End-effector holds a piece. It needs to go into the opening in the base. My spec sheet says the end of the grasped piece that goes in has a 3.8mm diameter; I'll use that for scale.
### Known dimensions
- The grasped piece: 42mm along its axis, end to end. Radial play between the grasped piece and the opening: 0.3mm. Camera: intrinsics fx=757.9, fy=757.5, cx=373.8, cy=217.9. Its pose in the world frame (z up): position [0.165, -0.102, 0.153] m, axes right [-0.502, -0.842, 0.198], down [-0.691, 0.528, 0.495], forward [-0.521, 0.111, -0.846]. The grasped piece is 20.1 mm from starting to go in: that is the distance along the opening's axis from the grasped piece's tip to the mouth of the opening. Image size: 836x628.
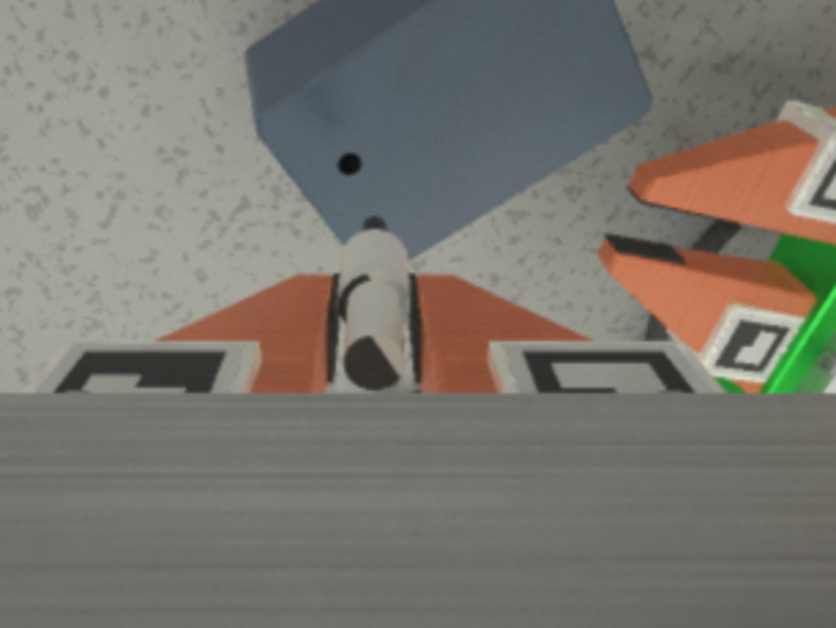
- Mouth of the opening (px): (349,164)
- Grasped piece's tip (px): (374,227)
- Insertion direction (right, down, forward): [-0.20, -0.49, 0.85]
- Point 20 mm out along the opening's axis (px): (372,221)
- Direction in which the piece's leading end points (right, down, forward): [0.00, -0.30, 0.95]
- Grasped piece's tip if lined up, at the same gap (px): (372,222)
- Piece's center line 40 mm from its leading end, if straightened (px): (448,417)
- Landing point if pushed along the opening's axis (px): (351,169)
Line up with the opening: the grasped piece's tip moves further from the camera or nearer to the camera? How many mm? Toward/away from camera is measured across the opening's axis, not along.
Nearer, 1.0 mm
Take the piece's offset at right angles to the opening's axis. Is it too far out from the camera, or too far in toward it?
Too far out from the camera, 1.0 mm.
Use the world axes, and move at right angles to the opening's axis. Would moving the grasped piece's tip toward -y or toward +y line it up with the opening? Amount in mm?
-y, 0.3 mm
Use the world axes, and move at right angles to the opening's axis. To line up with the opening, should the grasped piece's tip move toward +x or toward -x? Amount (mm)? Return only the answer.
+x, 1.0 mm
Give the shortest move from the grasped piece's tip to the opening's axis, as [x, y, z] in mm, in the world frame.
[1.0, -0.3, 0.0]
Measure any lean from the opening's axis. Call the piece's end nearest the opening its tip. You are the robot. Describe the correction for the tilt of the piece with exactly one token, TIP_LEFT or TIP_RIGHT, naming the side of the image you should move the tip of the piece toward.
TIP_LEFT
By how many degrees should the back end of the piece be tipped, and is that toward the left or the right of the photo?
7°, toward the right.
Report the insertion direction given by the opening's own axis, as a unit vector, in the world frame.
[0.00, 0.00, -1.00]
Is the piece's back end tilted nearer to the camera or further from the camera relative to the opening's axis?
Nearer
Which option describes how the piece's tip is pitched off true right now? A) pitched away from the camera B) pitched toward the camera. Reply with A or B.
A
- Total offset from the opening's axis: 1.0 mm
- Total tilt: 17°
